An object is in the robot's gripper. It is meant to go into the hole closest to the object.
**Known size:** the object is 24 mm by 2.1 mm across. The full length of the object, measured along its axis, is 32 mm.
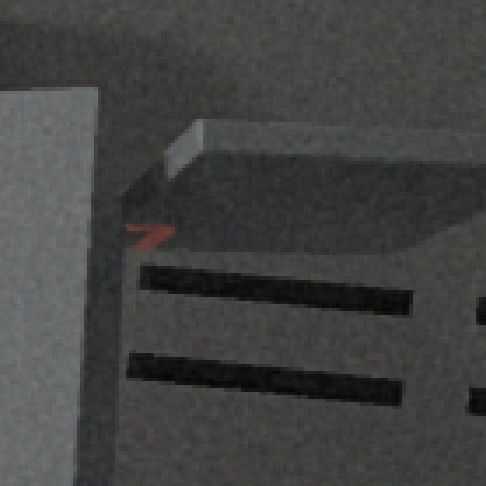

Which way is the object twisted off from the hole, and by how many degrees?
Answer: Counterclockwise, 8.4°
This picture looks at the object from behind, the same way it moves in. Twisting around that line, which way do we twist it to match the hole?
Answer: Clockwise.
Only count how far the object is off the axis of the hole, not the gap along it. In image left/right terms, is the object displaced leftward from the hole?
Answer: Yes
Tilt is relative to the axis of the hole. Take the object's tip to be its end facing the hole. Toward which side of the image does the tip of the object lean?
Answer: Left
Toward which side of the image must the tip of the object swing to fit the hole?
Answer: Right
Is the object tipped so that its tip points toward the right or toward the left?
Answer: Its tip points toward the left.
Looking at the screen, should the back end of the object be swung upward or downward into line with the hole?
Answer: upward
